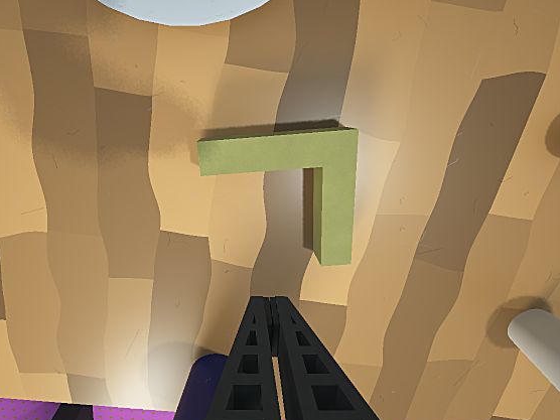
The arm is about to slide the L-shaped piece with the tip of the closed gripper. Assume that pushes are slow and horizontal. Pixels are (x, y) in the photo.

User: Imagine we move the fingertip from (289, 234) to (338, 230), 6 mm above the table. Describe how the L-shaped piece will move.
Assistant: It slides, and turns counterclockwise by about 20° (seen from above).

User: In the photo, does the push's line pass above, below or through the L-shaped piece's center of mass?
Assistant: Below it

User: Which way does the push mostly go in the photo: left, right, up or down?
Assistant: right
